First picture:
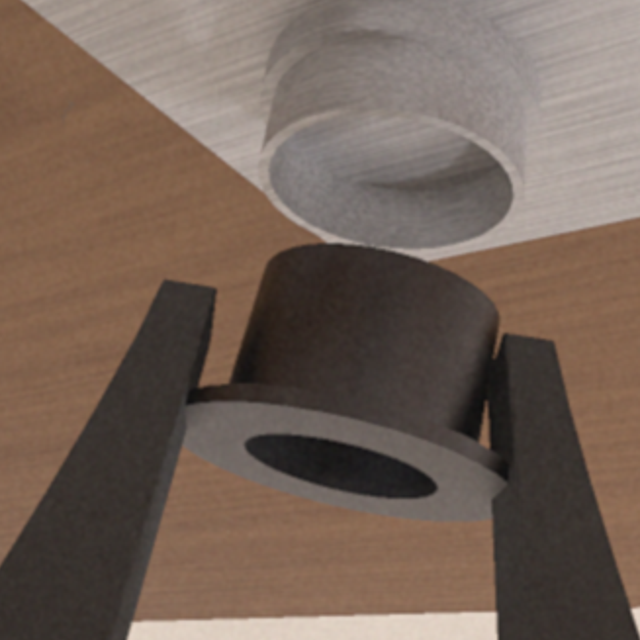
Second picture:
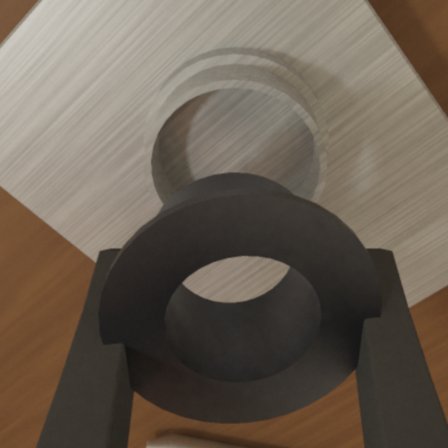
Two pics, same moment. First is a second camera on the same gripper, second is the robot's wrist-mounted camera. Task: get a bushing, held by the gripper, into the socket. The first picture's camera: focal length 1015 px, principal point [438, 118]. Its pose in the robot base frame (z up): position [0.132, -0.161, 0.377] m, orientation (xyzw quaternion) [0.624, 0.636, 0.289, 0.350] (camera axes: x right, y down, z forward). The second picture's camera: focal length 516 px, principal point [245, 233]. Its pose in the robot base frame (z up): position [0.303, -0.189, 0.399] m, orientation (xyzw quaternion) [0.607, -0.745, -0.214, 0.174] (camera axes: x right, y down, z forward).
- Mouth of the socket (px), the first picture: [390, 188]
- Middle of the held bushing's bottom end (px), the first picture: [381, 300]
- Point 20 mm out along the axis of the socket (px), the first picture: [373, 315]
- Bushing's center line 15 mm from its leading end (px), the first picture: [353, 414]
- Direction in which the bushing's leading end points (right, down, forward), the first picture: [0.19, -0.82, 0.54]
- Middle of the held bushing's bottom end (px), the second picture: [232, 250]
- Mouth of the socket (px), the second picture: [235, 171]
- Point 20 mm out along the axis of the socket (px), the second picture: [233, 219]
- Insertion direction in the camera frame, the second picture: [0.00, -0.53, 0.85]
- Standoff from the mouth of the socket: 20.8 mm
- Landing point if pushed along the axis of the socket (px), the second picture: [234, 197]
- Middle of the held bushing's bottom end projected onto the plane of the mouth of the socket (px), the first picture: [398, 166]

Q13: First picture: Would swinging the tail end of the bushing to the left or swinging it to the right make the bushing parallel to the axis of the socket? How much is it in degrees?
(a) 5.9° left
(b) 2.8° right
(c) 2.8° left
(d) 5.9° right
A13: d

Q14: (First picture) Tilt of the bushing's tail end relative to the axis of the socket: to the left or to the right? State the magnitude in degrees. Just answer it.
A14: 5.9° left

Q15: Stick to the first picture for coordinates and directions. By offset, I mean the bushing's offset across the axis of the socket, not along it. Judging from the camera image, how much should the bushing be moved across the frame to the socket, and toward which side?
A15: 0.7 mm toward the left

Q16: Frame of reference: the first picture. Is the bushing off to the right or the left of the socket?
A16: It's off to the right.

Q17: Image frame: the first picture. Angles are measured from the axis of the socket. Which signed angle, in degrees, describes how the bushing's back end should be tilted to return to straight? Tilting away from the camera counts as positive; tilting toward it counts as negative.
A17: -3.2°

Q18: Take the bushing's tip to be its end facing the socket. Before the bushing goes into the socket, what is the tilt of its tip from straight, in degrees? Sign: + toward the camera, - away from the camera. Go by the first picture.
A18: +3.2°

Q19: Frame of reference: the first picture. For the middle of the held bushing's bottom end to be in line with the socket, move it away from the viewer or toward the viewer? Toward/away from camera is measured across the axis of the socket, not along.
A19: Away
